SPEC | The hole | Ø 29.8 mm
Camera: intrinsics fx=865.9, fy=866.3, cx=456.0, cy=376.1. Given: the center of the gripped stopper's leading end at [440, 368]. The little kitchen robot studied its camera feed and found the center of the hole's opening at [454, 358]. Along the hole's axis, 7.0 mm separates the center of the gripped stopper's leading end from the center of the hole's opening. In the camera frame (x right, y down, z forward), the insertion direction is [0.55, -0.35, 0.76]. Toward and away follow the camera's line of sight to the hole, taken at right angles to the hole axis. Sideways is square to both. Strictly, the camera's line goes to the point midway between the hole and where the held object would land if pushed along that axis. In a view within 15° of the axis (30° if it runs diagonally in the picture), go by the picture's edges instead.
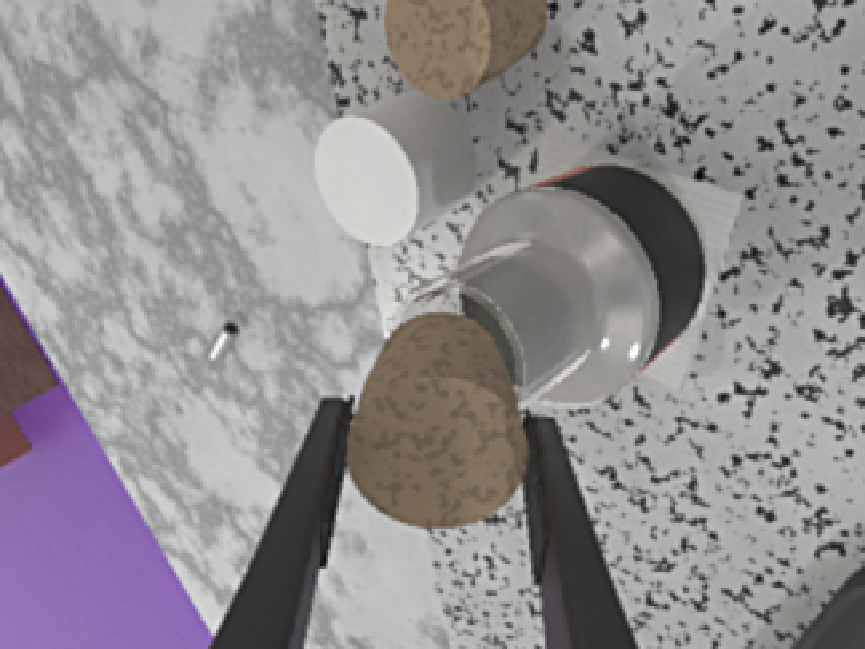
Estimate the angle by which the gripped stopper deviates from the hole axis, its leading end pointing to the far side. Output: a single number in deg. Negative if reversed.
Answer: +25
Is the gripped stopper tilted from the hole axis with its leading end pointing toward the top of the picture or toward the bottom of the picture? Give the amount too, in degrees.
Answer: up, 23°
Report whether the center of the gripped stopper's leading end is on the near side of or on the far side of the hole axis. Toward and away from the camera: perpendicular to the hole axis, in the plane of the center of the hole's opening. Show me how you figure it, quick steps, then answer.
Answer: Leading end at [440, 368], hole at [454, 358]
Gap along the axis ≈ 7.0 mm
Pushed straight in, it lands at [459, 356]
Its miss has a component of 5.4 px to the near side
Scale that way ≈ 3.67 px/mm
Offset = 5.4 / 3.67 = 1.5 mm
Final answer: near side
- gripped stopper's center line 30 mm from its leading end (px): [437, 450]
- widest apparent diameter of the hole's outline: 142 px
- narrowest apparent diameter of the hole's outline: 108 px
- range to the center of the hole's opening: 18.1 cm
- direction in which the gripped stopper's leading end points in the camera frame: [0.00, -0.48, 0.88]
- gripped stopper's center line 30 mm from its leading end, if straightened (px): [343, 427]
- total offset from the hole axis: 1.5 mm
